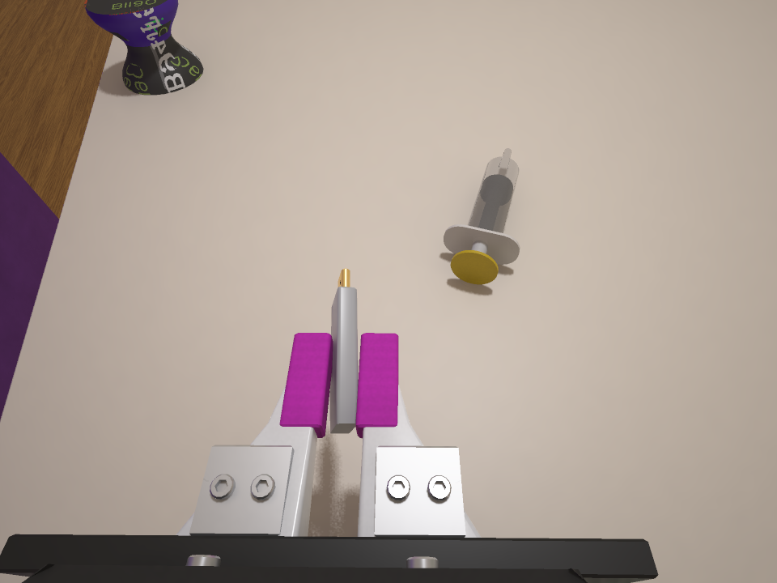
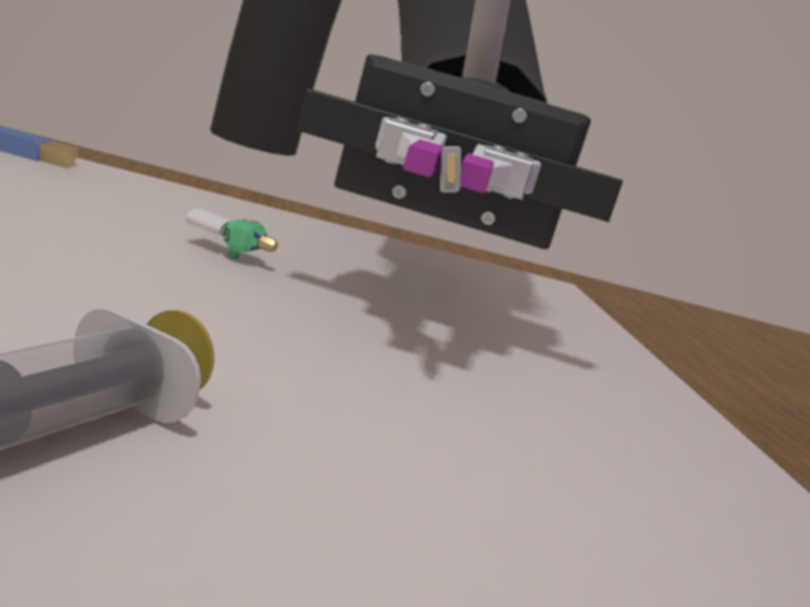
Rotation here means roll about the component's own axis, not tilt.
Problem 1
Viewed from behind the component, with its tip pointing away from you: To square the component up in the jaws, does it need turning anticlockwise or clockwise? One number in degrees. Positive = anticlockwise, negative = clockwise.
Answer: +15
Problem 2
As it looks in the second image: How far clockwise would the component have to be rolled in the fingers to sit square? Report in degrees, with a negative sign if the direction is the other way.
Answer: +15
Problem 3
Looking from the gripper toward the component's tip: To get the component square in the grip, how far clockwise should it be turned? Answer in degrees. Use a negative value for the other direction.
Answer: -15
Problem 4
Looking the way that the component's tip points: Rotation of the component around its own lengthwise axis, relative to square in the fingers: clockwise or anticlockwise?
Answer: Clockwise
